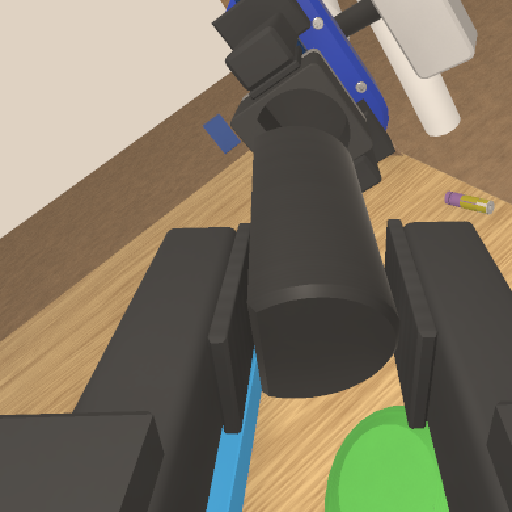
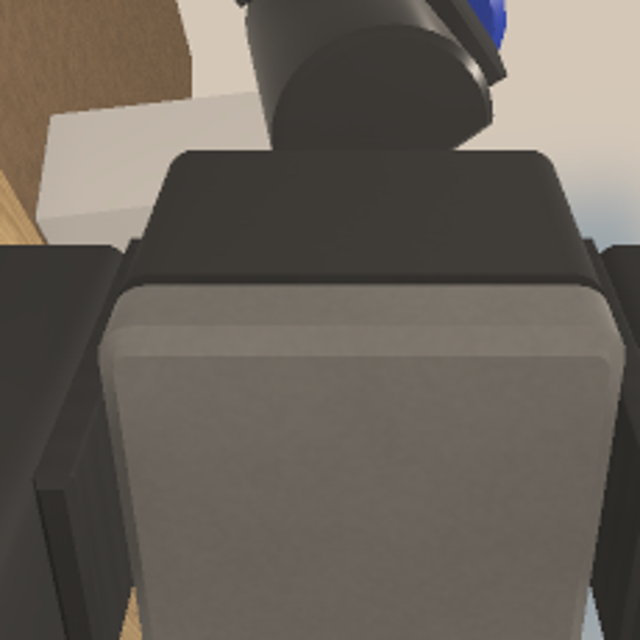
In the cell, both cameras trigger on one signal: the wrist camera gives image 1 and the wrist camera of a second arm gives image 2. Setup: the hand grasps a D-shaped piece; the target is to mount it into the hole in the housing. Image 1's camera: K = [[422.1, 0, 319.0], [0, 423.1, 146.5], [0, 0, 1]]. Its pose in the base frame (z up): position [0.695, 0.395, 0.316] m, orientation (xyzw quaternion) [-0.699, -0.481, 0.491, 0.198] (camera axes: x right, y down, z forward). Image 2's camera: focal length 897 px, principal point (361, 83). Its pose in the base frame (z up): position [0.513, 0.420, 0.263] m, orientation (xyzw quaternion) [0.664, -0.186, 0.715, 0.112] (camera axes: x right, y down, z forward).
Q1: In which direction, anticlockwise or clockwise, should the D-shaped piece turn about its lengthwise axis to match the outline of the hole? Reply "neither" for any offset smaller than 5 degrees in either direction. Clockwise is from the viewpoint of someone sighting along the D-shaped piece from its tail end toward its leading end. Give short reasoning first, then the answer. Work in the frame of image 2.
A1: Across its leading end, its midline runs from (301, 194) to (472, 75)
Matched to the hole, that would run from (282, 145) to (486, 126)
So it's rolled about 34° clockwise
So: Anticlockwise

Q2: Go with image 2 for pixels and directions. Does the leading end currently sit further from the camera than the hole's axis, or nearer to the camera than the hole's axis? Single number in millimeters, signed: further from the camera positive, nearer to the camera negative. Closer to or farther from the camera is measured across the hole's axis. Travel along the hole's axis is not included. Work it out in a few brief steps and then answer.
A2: Image 2: leading end at (386, 135), hole at (361, 304)
Image 1: leading end at (293, 175), hole at (302, 134)
Let g be the gap along the axis, d the offset away from image 2's camera, and s the offset to the right in image 2
s ≈ 3.1 mm
In image 2 it looks 20.4 mm out along the axis: 0.62 g - 0.78 d + 0.02 s = 20.4
In image 1 it looks 9.6 mm out along the axis: 0.38 g + 0.57 d - 0.73 s = 9.6
Solving: g = 32.1 mm, d = -0.6 mm
So: -0.6

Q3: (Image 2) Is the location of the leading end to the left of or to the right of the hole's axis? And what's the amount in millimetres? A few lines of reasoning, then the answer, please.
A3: Leading end at (386, 135), hole at (361, 304)
Gap along the axis ≈ 31.9 mm
Pushed straight in, it lands at (395, 298)
Its miss has a component of 33.6 px to the right
Scale that way ≈ 10.87 px/mm
Offset = 33.6 / 10.87 = 3.1 mm
So: 3.1 mm right

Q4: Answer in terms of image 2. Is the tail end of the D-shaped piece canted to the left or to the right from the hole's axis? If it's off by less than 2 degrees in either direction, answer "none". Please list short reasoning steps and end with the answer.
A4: Leading end at (386, 135)
30 mm back along its center line: (344, 48)
If it were straight, that would be at (381, 44)
The difference has a component of 37.3 px to the left
At about 6.48 px/mm, that's 37.3 / 6.48 = 5.8 mm
Its tail end leans asin(5.8 / 30) = 11° that way, so its leading end points to the right
So: Left

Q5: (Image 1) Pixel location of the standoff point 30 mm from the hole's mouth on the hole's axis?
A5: (299, 182)

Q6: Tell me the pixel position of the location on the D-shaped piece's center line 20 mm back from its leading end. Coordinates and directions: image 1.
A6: (299, 237)

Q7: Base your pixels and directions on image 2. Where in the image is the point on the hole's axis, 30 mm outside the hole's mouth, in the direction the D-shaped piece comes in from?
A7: (361, 147)

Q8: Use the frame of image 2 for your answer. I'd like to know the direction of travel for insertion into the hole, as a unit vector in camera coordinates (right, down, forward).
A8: [0.00, 0.42, -0.91]

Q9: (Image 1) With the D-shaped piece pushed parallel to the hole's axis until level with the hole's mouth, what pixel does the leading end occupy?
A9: (298, 126)
